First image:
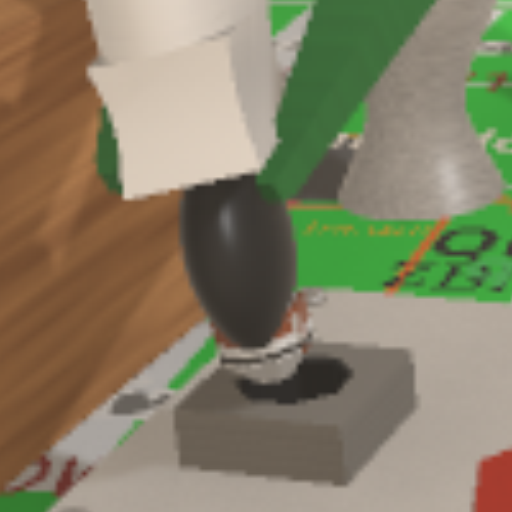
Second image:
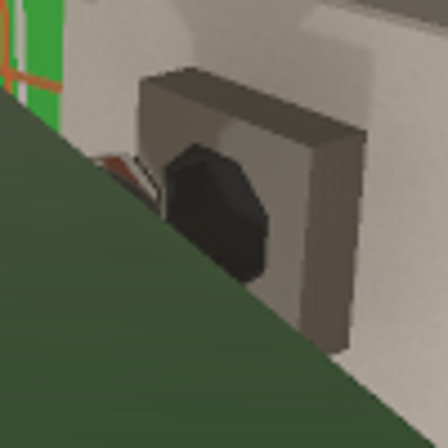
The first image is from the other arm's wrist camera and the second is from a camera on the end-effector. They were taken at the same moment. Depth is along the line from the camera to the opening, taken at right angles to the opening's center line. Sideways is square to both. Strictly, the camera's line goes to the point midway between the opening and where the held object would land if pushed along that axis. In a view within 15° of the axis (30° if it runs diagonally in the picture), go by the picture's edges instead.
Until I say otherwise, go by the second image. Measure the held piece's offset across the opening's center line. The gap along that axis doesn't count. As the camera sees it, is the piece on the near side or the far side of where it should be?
the far side
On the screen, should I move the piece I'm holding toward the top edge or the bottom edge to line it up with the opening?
bottom
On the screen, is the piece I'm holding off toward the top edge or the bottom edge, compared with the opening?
top
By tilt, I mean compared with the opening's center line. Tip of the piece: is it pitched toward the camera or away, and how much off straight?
Away, 7°
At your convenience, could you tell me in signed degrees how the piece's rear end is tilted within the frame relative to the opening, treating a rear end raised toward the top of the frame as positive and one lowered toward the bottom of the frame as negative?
+8°
